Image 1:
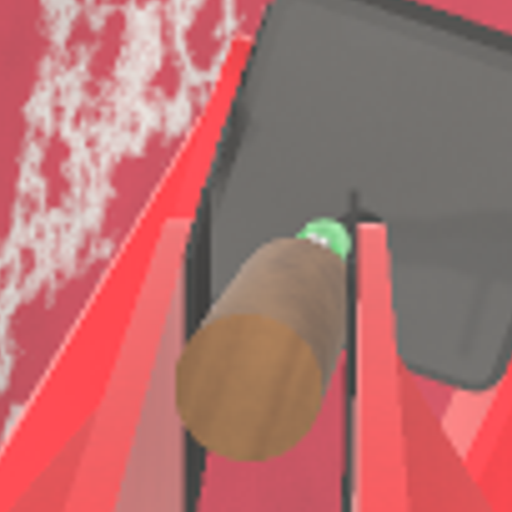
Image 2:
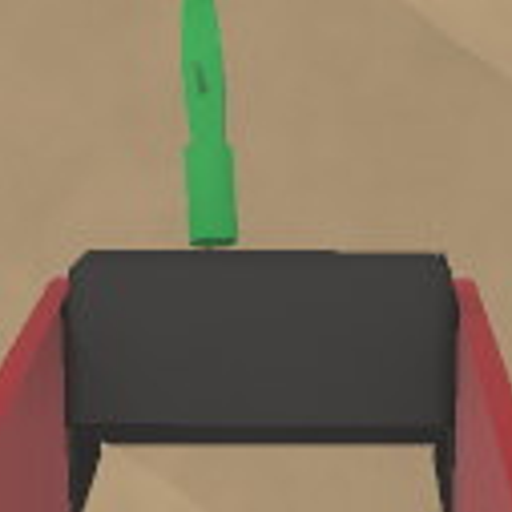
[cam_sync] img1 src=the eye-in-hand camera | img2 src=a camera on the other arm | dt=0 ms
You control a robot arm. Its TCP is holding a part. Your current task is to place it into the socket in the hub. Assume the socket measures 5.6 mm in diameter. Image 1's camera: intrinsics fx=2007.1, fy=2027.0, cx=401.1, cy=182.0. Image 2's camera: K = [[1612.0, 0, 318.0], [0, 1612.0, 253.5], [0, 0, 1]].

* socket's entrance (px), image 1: (360, 236)
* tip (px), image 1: (325, 242)
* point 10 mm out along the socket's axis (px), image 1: (357, 262)
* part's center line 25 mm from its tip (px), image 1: (300, 289)
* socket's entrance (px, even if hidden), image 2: (247, 270)
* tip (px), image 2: (213, 243)
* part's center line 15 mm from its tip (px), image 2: (205, 98)
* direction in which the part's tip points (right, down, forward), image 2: [0.07, 0.97, -0.24]
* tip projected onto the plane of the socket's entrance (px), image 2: (213, 268)
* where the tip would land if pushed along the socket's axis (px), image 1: (326, 235)
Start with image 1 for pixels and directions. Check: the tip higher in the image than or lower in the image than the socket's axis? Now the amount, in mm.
0.0 mm
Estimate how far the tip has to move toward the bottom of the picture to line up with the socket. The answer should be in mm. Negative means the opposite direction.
0.0
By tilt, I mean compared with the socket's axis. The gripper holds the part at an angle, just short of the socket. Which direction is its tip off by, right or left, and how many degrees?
Right, 3 degrees
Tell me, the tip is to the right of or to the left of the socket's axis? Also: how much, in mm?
3.5 mm left
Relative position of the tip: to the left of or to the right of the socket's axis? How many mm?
3.5 mm left
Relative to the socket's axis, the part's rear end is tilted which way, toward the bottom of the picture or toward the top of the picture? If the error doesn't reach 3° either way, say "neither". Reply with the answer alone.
up
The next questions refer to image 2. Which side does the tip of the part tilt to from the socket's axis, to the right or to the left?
right
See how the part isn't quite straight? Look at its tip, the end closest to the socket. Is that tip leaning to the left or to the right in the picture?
Right
